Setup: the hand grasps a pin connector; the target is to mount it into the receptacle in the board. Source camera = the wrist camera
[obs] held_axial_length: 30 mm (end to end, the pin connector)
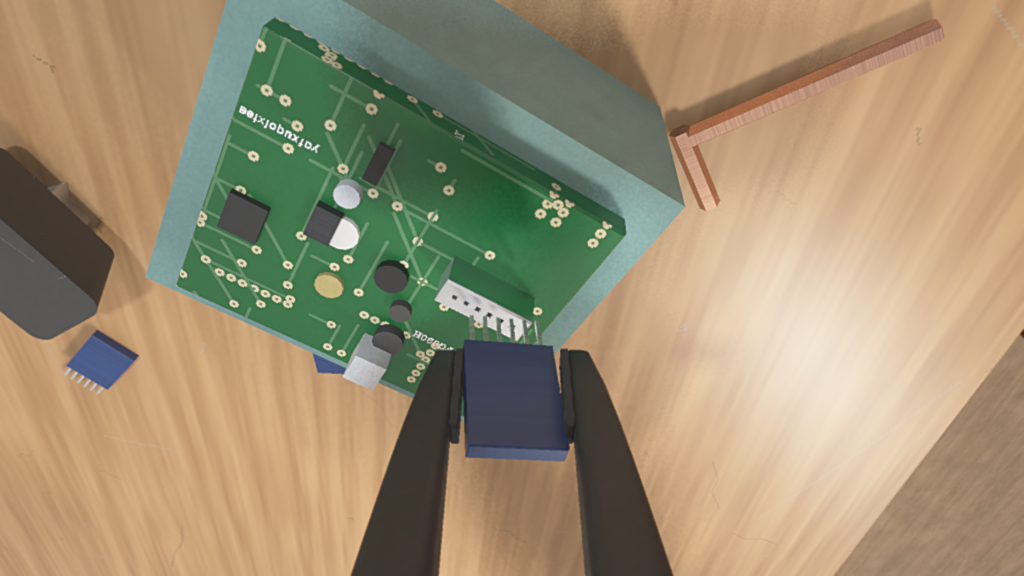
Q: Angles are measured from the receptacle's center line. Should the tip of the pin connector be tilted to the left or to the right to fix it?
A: The tip should be tilted to the right.
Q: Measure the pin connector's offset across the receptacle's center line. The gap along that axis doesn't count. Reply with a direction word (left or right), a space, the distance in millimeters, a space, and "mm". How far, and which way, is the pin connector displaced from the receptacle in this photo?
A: right 4.1 mm
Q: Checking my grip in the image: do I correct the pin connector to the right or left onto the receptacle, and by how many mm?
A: Left, 4.1 mm
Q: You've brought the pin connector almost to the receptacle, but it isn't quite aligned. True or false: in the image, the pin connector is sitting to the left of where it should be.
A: False
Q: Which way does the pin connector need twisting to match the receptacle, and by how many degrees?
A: Clockwise, 20°
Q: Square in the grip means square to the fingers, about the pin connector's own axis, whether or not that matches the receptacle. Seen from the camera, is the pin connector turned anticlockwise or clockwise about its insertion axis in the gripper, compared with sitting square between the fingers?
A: Clockwise
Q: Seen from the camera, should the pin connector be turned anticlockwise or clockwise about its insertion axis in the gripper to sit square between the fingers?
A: Anticlockwise
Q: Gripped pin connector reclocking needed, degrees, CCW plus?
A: +11°
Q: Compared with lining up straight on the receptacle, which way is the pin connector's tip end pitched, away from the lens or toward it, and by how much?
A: Toward the lens, 4°
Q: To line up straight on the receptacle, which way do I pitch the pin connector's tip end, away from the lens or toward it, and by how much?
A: Away from the lens, 4°
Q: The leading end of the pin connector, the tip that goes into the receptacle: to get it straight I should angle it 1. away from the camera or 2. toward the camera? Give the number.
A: 1
